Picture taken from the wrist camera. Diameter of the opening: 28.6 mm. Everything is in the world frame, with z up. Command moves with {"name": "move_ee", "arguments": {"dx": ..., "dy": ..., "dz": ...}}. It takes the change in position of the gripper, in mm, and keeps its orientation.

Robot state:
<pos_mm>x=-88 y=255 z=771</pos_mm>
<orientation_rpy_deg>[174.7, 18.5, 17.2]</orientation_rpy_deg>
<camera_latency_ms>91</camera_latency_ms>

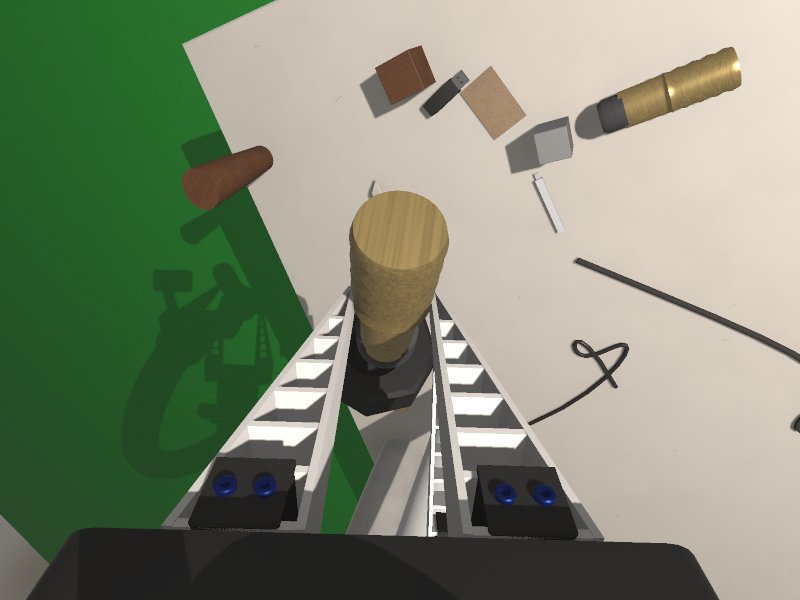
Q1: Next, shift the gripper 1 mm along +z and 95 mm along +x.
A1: {"name": "move_ee", "arguments": {"dx": 95, "dy": 0, "dz": 1}}
